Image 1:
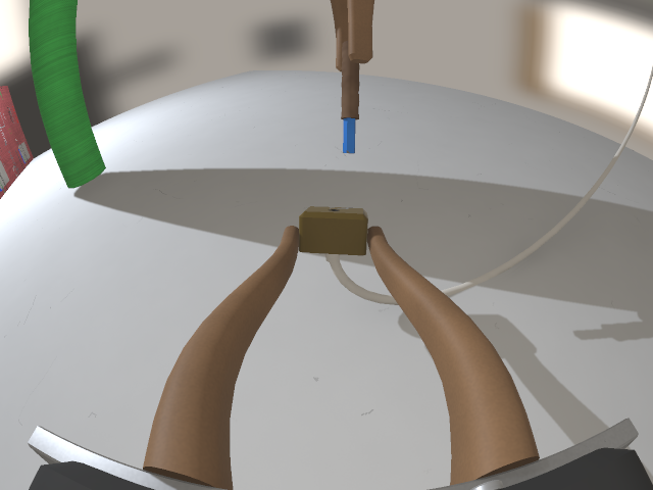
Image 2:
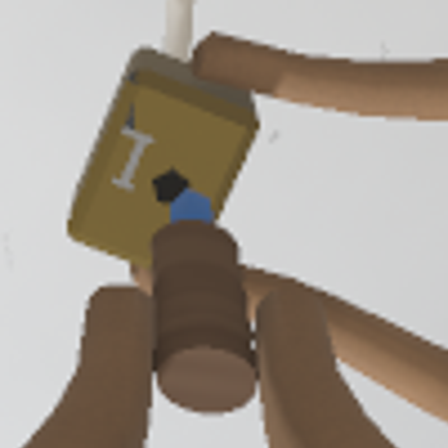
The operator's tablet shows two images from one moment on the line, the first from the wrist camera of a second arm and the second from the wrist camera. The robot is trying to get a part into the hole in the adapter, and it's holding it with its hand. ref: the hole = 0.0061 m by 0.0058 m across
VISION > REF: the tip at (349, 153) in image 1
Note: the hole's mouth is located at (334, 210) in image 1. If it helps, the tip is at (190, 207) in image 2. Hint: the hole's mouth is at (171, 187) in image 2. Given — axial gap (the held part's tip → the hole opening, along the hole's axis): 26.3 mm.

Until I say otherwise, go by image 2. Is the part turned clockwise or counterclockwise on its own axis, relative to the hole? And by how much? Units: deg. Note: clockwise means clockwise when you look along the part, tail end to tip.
Unclear from this view: somewhere between 6° counterclockwise and 36° counterclockwise. I'd look again from closer, or from another side.
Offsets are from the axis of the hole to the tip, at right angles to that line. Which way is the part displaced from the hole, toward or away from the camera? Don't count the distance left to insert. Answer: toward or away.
toward
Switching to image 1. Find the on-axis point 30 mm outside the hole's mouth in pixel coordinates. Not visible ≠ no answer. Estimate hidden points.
(335, 144)
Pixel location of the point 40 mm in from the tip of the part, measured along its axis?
(350, 67)
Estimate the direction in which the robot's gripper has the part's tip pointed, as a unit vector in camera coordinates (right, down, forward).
[-0.01, 0.96, 0.27]
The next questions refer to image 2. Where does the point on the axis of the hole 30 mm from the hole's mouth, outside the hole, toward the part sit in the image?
(170, 256)
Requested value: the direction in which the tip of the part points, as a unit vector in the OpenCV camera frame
[0.00, -0.43, 0.90]
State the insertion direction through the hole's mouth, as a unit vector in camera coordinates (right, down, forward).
[0.02, -0.42, 0.91]
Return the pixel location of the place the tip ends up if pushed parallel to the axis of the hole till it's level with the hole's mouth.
(189, 153)
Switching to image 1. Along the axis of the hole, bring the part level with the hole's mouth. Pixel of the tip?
(347, 210)
